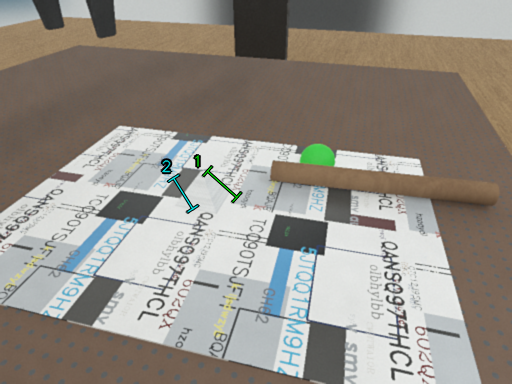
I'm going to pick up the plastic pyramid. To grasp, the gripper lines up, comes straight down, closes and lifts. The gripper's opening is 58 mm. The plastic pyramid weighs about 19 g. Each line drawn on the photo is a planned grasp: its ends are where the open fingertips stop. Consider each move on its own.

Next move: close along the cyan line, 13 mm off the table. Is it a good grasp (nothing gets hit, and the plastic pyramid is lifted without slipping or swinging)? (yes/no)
no

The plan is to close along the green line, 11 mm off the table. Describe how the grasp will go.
It slips out of the fingers as they lift.

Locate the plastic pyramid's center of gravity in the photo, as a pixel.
(203, 190)
